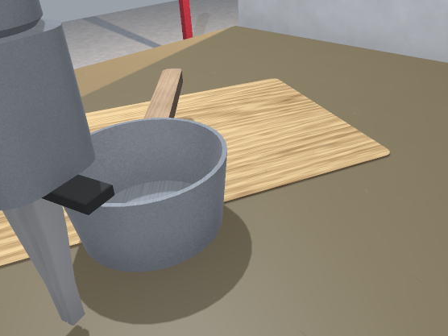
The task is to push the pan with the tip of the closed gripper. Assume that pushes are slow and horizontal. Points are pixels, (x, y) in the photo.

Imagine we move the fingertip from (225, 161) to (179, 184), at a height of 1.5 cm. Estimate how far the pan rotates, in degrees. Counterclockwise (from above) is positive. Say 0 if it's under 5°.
0
